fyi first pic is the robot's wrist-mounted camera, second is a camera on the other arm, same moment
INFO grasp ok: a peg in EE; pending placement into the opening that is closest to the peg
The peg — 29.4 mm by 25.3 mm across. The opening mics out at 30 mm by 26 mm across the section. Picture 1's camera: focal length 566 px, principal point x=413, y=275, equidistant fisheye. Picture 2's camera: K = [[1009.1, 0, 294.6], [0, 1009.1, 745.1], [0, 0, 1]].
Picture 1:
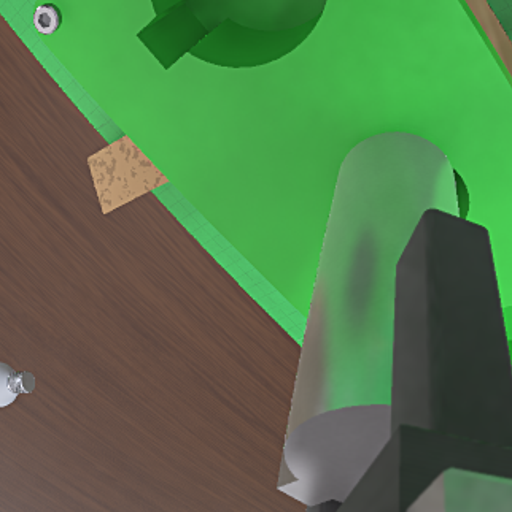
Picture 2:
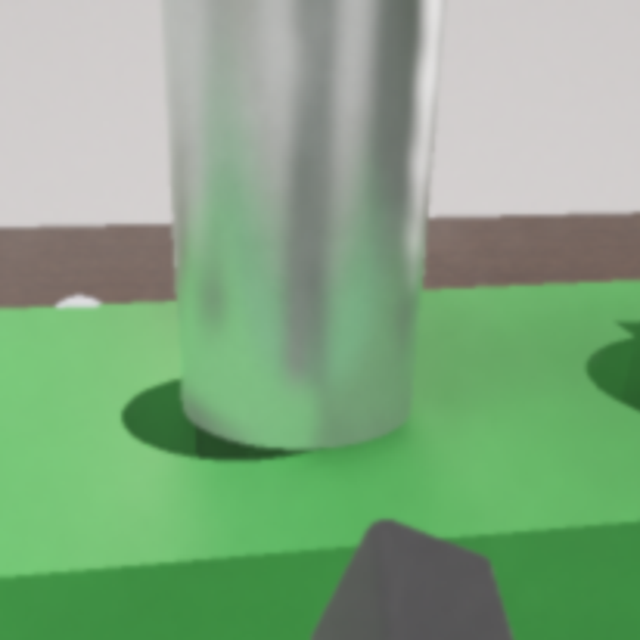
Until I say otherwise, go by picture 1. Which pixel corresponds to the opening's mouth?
x=411, y=204

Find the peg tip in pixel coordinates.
x=396, y=184

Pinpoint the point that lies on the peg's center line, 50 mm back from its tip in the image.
x=388, y=358

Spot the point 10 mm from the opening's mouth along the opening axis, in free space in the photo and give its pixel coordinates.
x=411, y=230

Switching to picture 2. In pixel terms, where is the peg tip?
x=297, y=402

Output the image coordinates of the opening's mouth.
x=238, y=412

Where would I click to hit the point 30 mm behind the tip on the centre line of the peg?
x=302, y=80

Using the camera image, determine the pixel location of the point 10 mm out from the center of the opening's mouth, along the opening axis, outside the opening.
x=236, y=318

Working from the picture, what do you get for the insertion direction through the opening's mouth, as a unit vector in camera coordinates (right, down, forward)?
[-0.01, 0.77, 0.63]

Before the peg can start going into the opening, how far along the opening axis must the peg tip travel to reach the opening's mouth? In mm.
0.9 mm

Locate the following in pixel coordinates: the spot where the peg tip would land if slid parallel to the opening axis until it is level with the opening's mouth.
x=297, y=410

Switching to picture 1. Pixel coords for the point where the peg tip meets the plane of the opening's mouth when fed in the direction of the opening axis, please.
x=396, y=182

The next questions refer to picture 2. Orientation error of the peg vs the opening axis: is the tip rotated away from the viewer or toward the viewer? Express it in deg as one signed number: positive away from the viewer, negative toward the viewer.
0

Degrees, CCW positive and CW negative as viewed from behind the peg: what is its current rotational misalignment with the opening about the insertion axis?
5°

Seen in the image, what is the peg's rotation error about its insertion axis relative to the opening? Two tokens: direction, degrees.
anticlockwise 5
